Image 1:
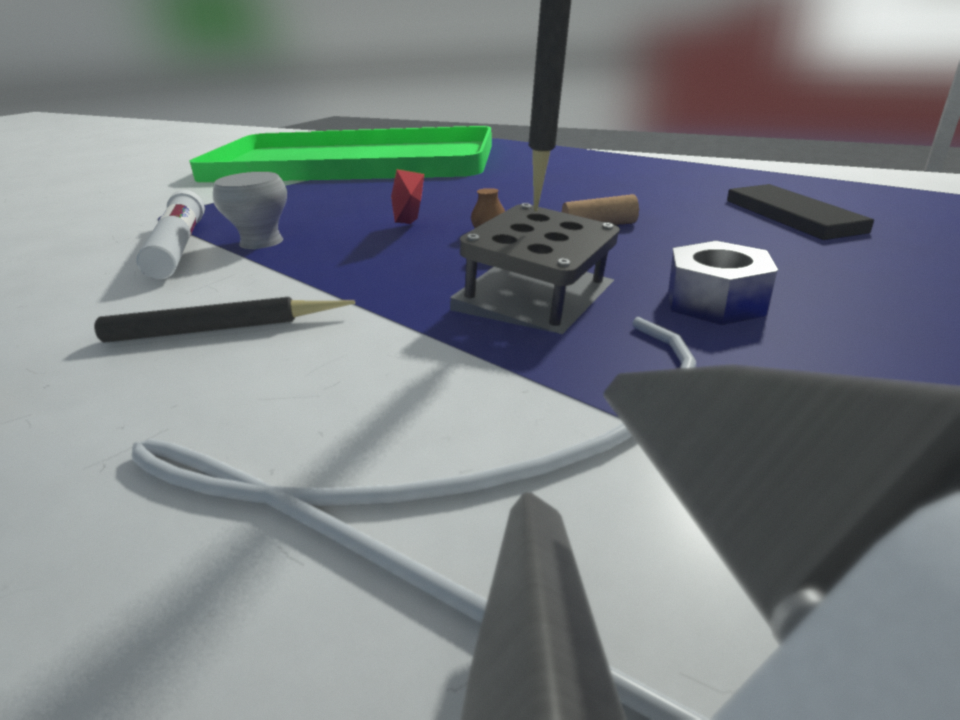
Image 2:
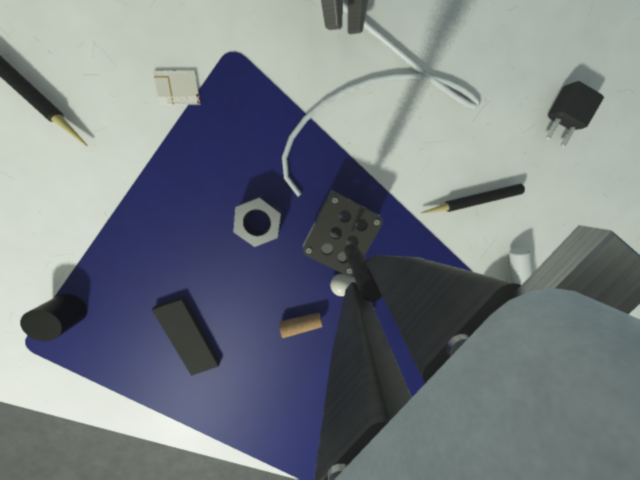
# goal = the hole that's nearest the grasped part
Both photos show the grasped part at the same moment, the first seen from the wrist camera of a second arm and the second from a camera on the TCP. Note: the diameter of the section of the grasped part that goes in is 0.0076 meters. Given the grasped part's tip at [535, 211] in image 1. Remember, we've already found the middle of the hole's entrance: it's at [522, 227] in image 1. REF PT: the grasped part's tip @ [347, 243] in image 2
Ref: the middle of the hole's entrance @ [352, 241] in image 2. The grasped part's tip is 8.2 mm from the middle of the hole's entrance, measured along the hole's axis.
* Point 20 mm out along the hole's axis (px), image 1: [526, 182]
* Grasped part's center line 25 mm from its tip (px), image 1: [541, 152]
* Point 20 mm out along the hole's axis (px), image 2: [355, 247]
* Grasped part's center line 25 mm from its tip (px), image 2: [351, 249]
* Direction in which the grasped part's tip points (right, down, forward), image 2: [-0.02, -0.19, 0.98]
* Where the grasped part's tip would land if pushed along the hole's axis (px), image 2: [346, 241]
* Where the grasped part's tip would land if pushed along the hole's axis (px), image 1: [533, 228]
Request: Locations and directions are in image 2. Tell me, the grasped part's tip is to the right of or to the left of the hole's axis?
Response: Left
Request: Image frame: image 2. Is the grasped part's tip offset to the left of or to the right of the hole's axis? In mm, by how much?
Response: Left, 5.0 mm
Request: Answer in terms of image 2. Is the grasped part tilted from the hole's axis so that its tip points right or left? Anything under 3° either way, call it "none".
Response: none
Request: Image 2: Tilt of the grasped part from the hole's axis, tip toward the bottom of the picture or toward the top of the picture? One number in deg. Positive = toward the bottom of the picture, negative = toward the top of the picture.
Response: 1
